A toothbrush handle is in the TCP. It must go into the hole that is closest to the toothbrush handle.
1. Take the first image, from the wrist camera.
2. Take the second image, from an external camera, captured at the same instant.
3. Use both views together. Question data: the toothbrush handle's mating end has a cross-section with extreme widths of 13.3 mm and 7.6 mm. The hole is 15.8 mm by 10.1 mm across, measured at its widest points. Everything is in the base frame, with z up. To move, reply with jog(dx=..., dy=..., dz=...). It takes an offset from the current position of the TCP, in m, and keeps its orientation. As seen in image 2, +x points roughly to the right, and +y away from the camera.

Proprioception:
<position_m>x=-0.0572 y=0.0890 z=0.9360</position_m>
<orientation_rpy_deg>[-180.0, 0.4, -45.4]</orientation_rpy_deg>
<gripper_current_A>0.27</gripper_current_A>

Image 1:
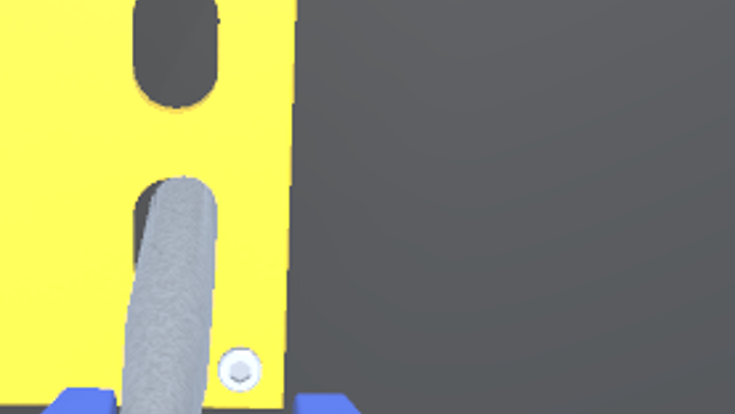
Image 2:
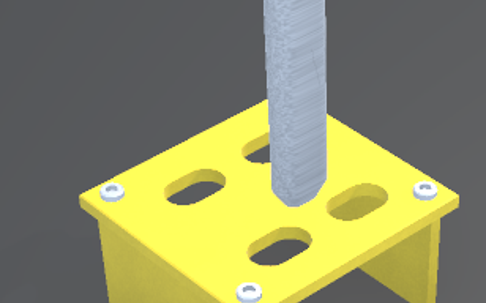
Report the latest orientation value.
[-180.0, 0.4, -45.4]

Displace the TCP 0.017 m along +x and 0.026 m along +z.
jog(dx=0.0170, dy=0.0000, dz=0.0260)

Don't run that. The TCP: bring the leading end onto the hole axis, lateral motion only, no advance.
jog(dx=-0.0045, dy=-0.0025, dz=0.0000)
